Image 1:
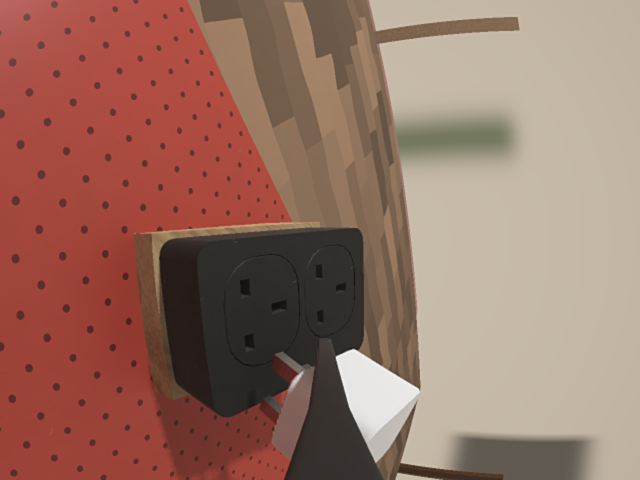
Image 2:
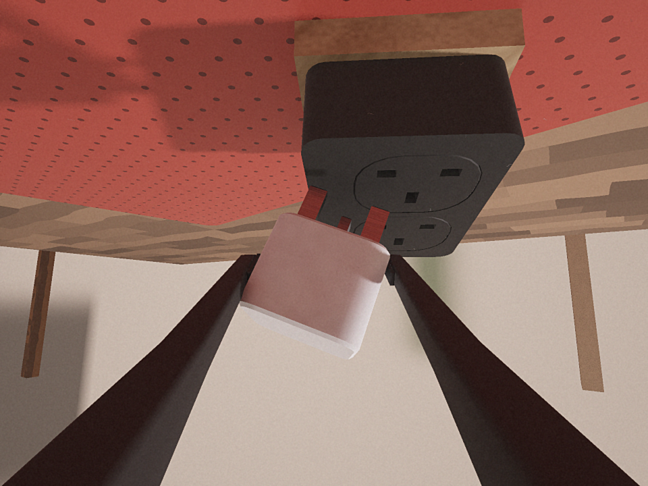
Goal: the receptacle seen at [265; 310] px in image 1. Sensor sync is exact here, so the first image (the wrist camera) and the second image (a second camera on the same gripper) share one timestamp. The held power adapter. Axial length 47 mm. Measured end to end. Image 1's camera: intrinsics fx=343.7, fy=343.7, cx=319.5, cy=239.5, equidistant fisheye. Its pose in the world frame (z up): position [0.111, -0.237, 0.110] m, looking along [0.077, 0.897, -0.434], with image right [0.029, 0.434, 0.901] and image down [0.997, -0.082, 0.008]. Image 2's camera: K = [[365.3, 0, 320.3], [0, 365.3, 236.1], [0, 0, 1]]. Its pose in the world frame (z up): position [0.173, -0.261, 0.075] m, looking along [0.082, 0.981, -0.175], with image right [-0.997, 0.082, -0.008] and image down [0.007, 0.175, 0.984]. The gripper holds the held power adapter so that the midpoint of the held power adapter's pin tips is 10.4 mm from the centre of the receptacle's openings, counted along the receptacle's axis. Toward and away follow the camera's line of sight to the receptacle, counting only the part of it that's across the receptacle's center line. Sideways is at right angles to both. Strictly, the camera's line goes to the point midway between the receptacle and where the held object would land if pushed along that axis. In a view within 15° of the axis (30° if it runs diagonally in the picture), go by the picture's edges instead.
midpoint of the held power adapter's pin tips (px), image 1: (286, 374)
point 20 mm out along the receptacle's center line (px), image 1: (302, 320)
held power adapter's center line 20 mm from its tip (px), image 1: (323, 403)
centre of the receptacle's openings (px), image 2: (414, 187)
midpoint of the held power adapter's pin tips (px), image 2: (347, 212)
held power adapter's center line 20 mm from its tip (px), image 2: (328, 260)
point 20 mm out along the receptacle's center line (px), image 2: (418, 236)
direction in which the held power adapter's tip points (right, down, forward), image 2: [0.36, -0.86, 0.36]
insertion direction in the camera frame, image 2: [0.03, -0.91, 0.41]
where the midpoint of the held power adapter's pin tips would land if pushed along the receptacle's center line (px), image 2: (347, 188)
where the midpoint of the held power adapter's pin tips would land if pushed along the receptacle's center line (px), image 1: (269, 367)
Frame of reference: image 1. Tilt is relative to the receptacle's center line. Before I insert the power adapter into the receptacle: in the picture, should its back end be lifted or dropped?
Lifted
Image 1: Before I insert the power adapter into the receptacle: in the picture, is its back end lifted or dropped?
Dropped
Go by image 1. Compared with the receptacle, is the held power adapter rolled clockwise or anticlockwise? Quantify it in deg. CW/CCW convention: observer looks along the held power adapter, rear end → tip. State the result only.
4° clockwise
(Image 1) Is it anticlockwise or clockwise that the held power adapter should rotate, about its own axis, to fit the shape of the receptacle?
anticlockwise
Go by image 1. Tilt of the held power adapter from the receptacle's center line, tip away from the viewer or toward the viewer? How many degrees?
10° toward
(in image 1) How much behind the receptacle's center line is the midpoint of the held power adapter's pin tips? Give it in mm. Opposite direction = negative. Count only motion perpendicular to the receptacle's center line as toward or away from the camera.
+12
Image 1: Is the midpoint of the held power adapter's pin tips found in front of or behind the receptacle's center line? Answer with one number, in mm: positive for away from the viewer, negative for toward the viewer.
+12
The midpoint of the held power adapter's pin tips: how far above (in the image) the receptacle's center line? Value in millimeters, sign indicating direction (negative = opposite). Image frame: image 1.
-22
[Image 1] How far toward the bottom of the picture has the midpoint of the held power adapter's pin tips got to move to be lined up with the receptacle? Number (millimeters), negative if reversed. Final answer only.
-22
